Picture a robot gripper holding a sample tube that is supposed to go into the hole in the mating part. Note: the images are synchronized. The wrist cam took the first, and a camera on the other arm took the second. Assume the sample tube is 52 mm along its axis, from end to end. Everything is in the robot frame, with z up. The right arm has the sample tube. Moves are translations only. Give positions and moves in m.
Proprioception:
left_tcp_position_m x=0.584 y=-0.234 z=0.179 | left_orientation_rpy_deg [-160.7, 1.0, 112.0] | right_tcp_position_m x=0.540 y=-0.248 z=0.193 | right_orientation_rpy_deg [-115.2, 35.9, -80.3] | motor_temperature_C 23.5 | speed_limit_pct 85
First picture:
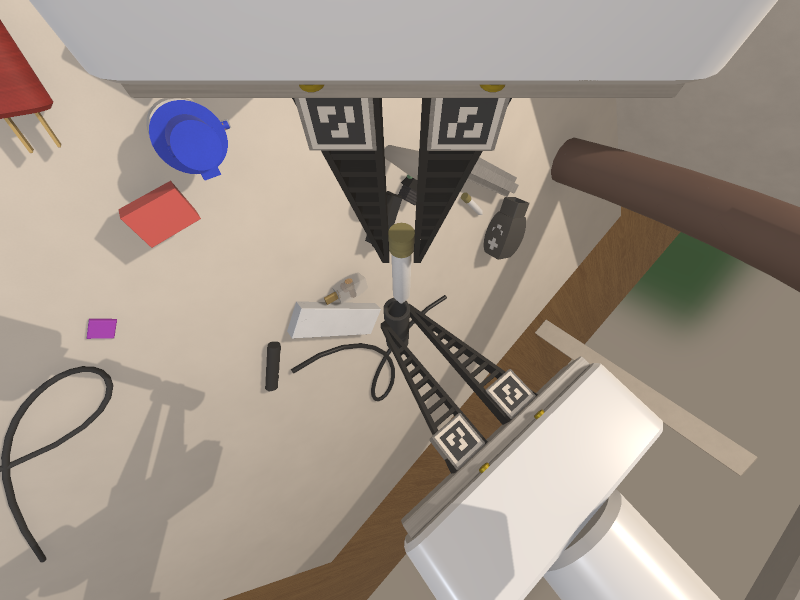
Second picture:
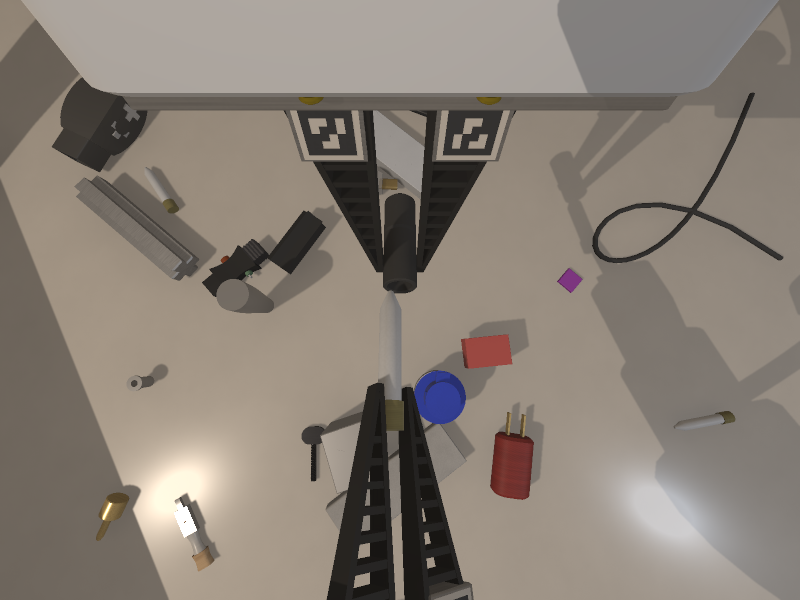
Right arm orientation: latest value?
[-115.2, 35.9, -80.3]
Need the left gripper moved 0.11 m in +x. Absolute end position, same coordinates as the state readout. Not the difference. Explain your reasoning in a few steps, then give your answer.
Now at x=0.584 y=-0.234 z=0.179
Move by x=0.110 y=0.000 z=0.000
x: 0.584 + 0.110 = 0.694
y: -0.234 + 0.000 = -0.234
z: 0.179 + 0.000 = 0.179
So: x=0.694 y=-0.234 z=0.179
